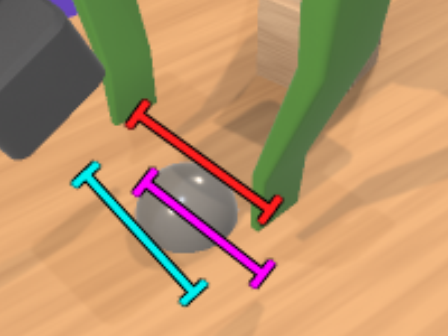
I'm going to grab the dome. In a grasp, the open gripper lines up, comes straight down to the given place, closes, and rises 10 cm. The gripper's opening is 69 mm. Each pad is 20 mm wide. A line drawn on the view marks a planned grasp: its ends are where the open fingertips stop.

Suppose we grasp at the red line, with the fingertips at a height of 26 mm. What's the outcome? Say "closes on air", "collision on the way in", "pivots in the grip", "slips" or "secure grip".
closes on air
